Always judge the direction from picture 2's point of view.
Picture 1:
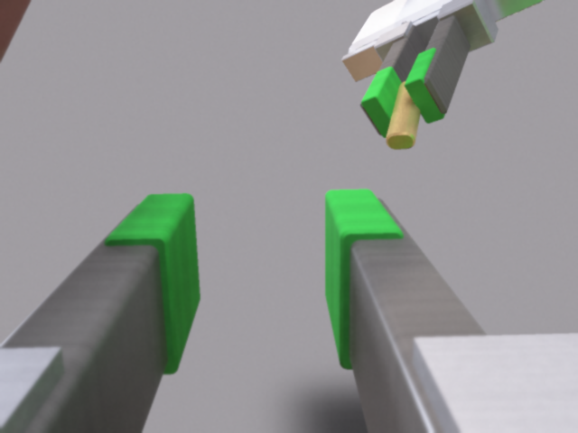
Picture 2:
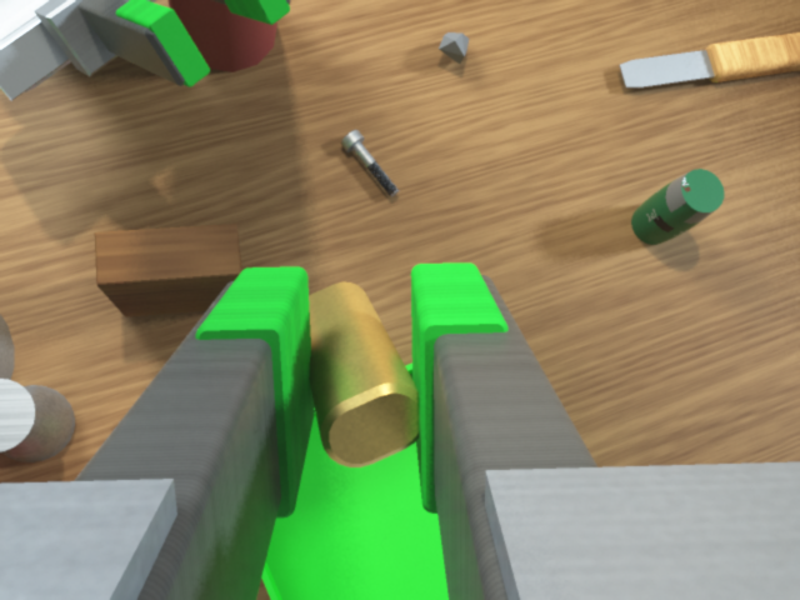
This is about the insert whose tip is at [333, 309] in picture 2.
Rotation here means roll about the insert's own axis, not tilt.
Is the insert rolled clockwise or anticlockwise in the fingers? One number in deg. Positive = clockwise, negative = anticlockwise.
-21
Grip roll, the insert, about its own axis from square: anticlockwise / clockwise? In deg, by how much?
Anticlockwise, 21°
